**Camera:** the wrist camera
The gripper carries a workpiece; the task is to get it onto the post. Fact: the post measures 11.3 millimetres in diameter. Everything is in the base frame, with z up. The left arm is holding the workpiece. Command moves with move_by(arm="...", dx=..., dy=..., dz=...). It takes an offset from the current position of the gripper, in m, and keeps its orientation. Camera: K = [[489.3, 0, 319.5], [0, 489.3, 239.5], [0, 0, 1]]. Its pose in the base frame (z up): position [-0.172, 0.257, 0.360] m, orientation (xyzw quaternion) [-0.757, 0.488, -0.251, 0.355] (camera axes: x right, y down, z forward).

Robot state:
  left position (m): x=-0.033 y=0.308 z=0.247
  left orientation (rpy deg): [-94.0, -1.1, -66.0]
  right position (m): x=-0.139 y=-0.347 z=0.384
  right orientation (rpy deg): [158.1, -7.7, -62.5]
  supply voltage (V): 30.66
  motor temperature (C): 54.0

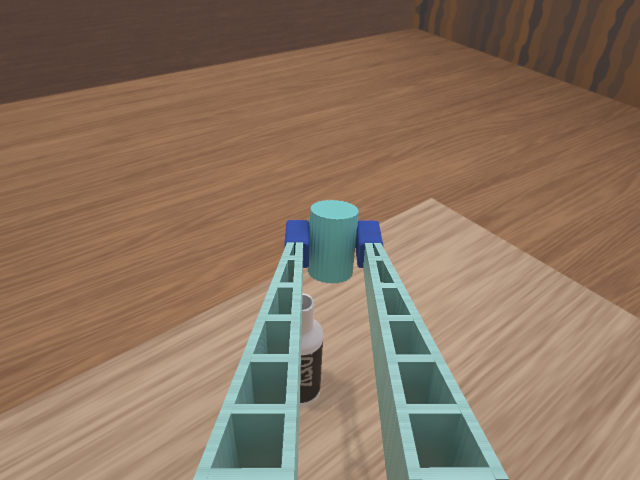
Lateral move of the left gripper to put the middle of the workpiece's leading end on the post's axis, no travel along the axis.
move_by(arm="left", dx=0.006, dy=0.015, dz=0.000)
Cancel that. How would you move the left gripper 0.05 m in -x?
move_by(arm="left", dx=-0.050, dy=0.000, dz=0.000)
